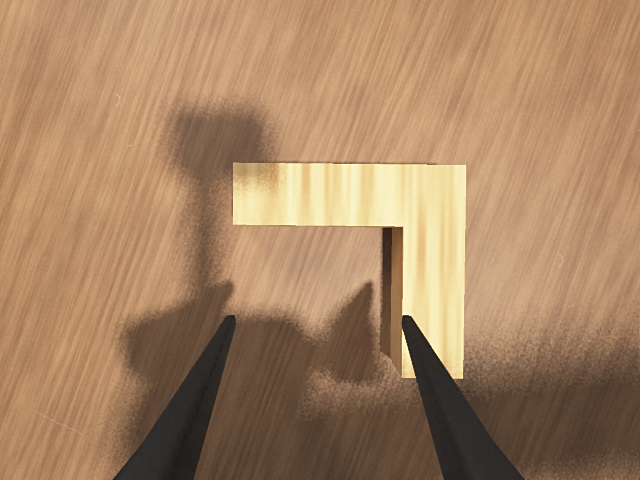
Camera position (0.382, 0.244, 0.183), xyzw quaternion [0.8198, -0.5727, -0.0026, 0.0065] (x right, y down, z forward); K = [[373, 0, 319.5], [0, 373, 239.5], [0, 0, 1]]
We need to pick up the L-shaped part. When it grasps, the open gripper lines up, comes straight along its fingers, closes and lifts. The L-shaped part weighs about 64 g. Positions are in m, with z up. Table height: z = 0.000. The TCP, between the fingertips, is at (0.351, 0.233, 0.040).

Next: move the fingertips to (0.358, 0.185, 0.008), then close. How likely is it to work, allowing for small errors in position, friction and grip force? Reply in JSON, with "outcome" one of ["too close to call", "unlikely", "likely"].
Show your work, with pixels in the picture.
Open fingertips: (351, 326) and (486, 325)
Their height above the table: 0.008 m
Way in: clear.
The fingers overlap it by 0.021 m from their tips.
Width at the pads: 0.025 m
Once gripped, the pads press on it head-on.
Weight: about 64 g
Center of mass: (378, 237)
The pads can hold that.
Answer: {"outcome": "likely"}
